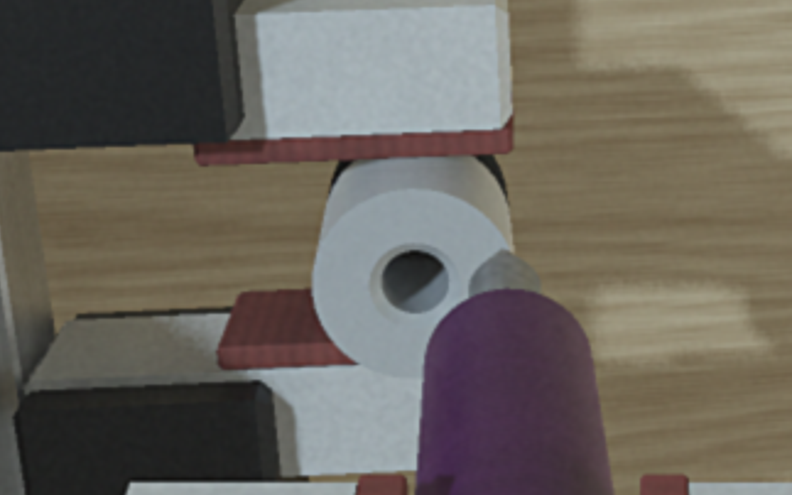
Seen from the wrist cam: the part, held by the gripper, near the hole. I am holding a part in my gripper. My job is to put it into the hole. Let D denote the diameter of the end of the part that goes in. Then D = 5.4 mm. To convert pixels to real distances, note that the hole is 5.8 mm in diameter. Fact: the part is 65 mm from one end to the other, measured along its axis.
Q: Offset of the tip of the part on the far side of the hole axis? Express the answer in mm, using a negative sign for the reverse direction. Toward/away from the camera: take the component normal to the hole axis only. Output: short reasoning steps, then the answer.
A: Tip at [503, 253], hole at [415, 286]
Gap along the axis ≈ 12.4 mm
Pushed straight in, it lands at [498, 203]
Its miss has a component of 81.1 px toward the camera
Scale that way ≈ 11.14 px/mm
Offset = 81.1 / 11.14 = 7.3 mm
Final answer: -7.3
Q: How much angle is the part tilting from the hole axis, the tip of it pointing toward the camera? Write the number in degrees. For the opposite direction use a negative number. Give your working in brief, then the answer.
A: If it were straight, the part would be seen about 20° from end-on
It's seen about 20° from end-on
Its back end leans 20 - 20 = 0°
Final answer: 0
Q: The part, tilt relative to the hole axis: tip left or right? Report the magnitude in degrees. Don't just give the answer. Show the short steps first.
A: Tip at [503, 253]
30 mm back along its center line: [510, 419]
If it were straight, that would be at [519, 419]
The difference has a component of 8.2 px left
At about 16.32 px/mm, that's 8.2 / 16.32 = 0.5 mm
Its back end leans asin(0.5 / 30) = 1° that way, so its tip points right
Final answer: Right, 1°
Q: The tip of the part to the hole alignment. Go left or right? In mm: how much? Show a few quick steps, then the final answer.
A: Tip at [503, 253], hole at [415, 286]
Gap along the axis ≈ 12.4 mm
Pushed straight in, it lands at [498, 203]
Its miss has a component of 85.3 px right
Scale that way ≈ 11.87 px/mm
Offset = 85.3 / 11.87 = 7.2 mm
Final answer: Left, 7.2 mm
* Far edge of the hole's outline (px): [416, 317]
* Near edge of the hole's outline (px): [414, 254]
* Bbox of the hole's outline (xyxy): [380, 254, 449, 317]
